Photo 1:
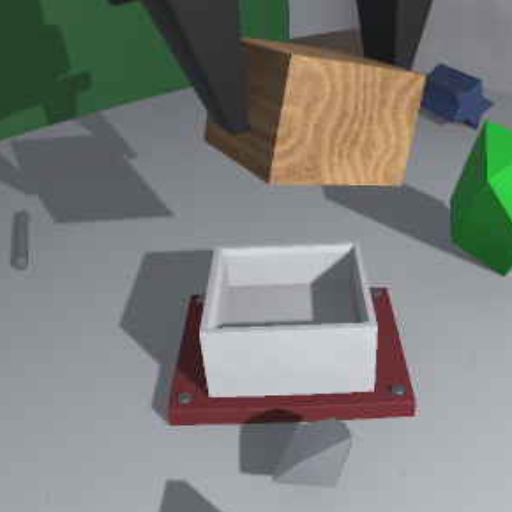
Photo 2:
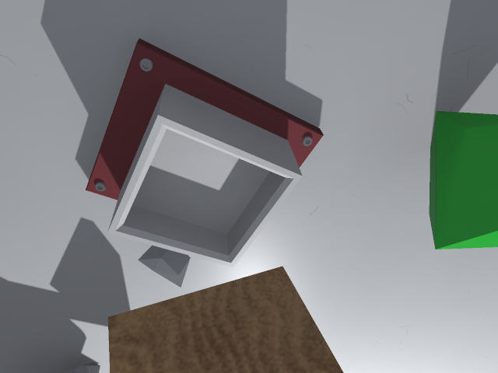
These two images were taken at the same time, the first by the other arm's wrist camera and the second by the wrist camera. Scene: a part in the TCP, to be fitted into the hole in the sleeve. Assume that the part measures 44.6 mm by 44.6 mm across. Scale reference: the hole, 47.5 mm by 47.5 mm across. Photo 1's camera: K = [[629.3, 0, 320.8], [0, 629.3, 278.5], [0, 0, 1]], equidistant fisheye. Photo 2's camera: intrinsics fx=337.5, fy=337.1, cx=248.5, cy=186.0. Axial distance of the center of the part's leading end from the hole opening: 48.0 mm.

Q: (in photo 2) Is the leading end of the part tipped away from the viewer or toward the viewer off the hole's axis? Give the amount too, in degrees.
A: away, 2°
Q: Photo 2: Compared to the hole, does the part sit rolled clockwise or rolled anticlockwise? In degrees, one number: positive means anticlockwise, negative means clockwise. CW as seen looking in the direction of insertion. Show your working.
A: Across its leading end, its midline runs from (127, 363) to (277, 313)
Matched to the hole, that would run from (130, 339) to (268, 335)
So it's rolled about 29° anticlockwise
Answer: 29
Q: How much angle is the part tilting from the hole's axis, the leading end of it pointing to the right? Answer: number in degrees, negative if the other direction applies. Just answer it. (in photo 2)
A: -14
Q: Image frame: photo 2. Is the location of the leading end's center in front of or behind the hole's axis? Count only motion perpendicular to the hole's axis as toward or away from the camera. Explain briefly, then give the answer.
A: Photo 2: leading end at (207, 337), hole at (202, 205)
Photo 1: leading end at (299, 161), hole at (287, 282)
Let g be the gap along the axis, d the offset away from photo 2's camera, and s the offset to the right in photo 2
s ≈ 1.2 mm
In photo 2 it looks 38.3 mm out along the axis: 0.64 g + 0.77 d - 0.01 s = 38.3
In photo 1 it looks 36.2 mm out along the axis: 0.85 g - 0.48 d + 0.22 s = 36.2
Solving: g = 47.9 mm, d = 9.9 mm
Answer: behind
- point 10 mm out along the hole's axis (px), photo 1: (286, 257)
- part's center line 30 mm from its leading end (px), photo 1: (317, 64)
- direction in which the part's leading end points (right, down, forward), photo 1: [-0.19, 0.90, 0.40]
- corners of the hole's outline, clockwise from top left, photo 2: (166, 131), (286, 180), (229, 259), (121, 228)
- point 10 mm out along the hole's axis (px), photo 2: (202, 223)
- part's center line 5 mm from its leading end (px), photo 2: (212, 353)
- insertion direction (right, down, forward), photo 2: [-0.11, -0.60, 0.79]
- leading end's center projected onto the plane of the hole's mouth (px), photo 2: (205, 223)
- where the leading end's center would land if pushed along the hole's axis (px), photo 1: (303, 294)
